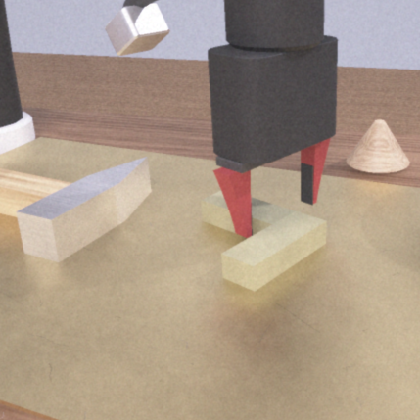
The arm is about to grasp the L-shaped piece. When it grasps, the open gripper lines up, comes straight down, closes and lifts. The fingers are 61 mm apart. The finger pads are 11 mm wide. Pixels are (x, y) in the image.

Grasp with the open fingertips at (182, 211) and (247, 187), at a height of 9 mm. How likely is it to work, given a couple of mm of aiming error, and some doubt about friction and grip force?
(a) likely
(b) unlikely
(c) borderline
c
